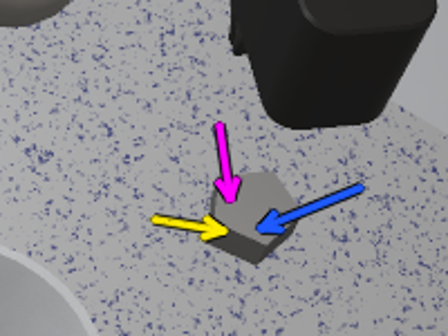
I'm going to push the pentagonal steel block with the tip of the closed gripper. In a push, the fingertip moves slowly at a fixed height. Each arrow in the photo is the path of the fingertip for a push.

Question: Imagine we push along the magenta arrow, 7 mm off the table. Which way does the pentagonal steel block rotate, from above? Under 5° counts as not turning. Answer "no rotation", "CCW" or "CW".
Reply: CCW
